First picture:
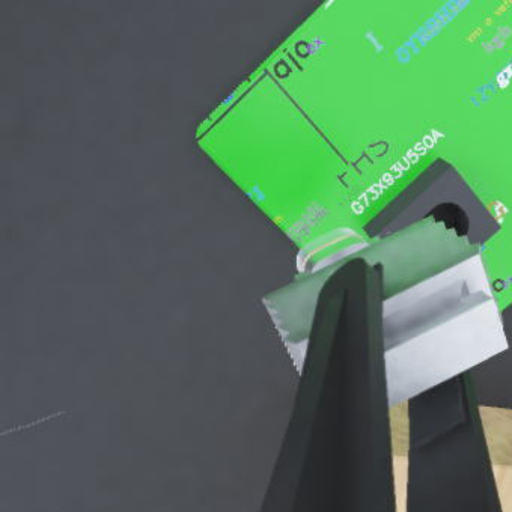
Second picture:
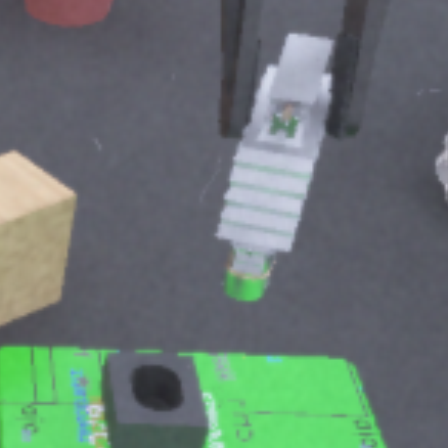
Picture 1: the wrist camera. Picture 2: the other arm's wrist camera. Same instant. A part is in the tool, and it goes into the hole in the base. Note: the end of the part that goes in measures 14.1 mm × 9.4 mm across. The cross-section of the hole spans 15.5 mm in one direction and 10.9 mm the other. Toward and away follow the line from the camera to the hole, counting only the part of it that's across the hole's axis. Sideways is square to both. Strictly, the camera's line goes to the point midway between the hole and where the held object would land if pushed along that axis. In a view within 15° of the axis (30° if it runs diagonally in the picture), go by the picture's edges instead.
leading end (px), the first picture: (329, 255)
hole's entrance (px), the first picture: (437, 233)
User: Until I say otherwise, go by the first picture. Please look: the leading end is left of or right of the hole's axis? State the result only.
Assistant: left
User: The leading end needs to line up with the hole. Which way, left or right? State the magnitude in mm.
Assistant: 27.6 mm right
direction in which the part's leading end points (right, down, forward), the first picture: [-0.30, -0.40, 0.87]
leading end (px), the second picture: (245, 280)
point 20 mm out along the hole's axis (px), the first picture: (467, 260)
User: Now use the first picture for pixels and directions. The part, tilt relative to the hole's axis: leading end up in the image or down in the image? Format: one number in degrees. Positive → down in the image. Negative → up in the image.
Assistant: 1
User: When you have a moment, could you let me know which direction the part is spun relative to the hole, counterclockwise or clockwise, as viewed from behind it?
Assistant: Clockwise
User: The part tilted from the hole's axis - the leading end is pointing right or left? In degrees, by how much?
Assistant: 5 deg left
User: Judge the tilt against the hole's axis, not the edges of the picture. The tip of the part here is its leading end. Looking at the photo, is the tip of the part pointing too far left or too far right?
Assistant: It's pointing too far left.
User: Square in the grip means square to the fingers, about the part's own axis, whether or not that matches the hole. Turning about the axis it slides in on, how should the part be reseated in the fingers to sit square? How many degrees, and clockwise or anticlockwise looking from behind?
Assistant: 21 degrees anticlockwise
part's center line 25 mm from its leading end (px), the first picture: (366, 295)
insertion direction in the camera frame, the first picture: [-0.22, -0.42, 0.88]
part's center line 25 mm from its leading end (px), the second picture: (269, 188)
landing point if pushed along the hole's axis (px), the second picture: (230, 333)
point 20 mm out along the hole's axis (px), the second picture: (174, 315)
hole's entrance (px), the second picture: (156, 387)
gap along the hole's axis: 15.2 mm
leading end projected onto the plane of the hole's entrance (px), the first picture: (317, 234)
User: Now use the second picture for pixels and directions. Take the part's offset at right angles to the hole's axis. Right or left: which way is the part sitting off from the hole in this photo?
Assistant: right
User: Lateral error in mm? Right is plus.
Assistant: 12.3 mm
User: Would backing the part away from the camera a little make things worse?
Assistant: Yes
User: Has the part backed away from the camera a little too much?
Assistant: Yes
